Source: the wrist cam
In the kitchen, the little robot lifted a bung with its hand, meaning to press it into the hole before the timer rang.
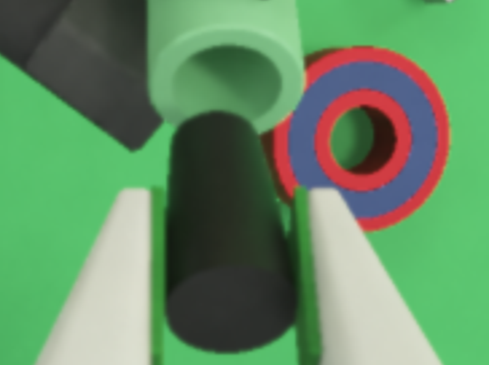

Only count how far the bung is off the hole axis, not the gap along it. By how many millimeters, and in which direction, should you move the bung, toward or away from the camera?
2 mm toward the camera
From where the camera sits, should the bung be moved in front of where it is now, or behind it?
in front
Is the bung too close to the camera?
No.
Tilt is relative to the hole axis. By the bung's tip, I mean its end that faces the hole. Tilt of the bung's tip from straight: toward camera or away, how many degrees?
Away, 4°
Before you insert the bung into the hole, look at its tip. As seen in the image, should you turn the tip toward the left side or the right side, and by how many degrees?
The right side, 2 degrees
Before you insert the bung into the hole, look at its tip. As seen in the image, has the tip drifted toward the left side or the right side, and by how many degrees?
The left side, 2 degrees
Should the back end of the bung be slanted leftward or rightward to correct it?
It should be slanted leftward.
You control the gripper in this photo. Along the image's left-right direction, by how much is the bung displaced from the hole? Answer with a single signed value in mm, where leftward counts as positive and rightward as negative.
+2 mm
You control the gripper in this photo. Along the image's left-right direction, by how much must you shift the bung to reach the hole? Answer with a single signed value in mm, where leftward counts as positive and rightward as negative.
-2 mm
